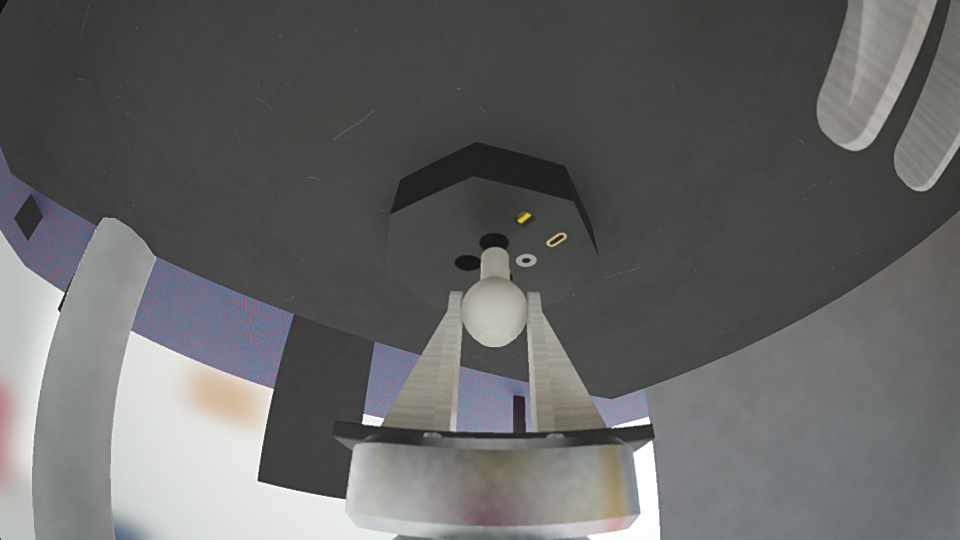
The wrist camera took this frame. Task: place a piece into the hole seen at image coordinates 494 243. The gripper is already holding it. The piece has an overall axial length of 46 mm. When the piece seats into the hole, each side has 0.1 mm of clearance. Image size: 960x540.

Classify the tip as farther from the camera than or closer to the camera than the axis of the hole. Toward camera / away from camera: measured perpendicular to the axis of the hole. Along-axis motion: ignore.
farther
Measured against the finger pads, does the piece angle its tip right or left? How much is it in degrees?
0°
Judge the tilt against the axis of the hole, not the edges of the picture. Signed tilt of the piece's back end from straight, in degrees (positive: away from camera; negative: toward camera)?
-7°
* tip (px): (495, 256)
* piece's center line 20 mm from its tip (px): (494, 288)
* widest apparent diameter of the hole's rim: 29 px
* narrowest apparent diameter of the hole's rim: 19 px
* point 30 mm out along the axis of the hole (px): (493, 297)
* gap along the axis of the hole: 1.4 mm
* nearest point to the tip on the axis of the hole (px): (494, 245)
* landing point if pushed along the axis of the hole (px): (495, 254)
